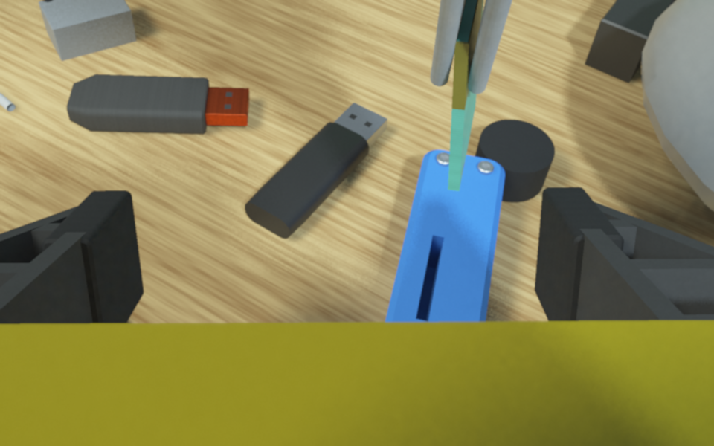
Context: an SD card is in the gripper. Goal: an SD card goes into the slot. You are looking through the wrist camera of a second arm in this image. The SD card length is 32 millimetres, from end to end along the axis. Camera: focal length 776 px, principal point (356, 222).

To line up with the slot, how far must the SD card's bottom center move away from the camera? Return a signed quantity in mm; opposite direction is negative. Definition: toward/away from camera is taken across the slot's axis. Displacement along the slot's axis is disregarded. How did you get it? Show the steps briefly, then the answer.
Bottom at (462, 146), slot at (430, 276)
Gap along the axis ≈ 42.3 mm
Pushed straight in, it lands at (430, 276)
Its miss has a component of 0.2 px farther from the camera
Scale that way ≈ 3.45 px/mm
Offset = 0.2 / 3.45 = 0.1 mm
So: -0.1
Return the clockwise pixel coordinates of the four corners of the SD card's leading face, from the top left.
(464, 106), (475, 107), (459, 192), (447, 190)
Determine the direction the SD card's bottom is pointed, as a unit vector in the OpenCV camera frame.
[0.05, 0.67, 0.74]
